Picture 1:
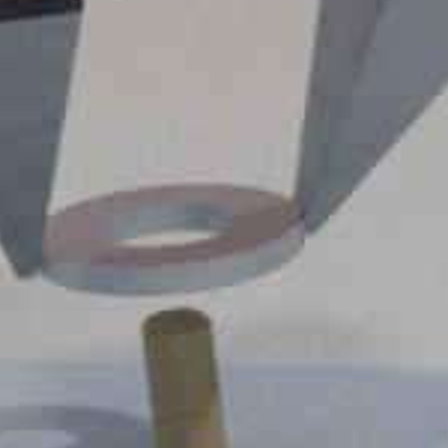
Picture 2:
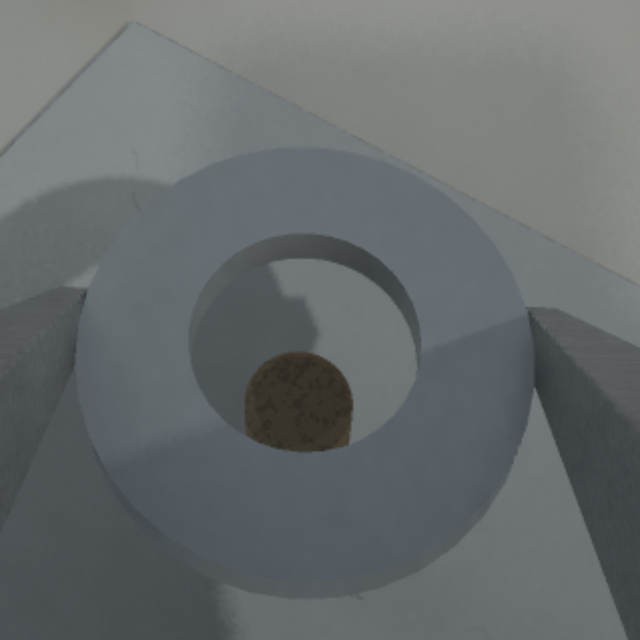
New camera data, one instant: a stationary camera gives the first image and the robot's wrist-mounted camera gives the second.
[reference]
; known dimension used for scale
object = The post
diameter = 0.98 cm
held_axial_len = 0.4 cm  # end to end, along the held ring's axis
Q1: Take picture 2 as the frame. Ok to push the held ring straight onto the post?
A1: Yes. It's lined up and straight, so slide it straight on.
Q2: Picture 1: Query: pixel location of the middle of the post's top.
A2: (175, 317)
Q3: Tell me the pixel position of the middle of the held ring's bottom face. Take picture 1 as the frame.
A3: (171, 253)
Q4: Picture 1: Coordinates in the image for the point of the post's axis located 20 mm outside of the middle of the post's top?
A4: (158, 179)
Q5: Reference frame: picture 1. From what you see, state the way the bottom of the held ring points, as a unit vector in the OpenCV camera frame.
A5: [0.04, 0.89, 0.46]
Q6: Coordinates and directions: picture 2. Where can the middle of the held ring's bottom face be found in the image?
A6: (303, 358)
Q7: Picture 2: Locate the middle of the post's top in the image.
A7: (298, 398)
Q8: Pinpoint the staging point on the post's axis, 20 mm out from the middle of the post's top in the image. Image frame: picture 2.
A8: (301, 286)
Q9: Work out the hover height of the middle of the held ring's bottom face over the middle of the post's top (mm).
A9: 10 mm
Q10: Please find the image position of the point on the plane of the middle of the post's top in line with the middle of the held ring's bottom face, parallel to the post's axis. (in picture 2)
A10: (302, 408)
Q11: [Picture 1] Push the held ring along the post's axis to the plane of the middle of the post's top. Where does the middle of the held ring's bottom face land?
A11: (179, 319)
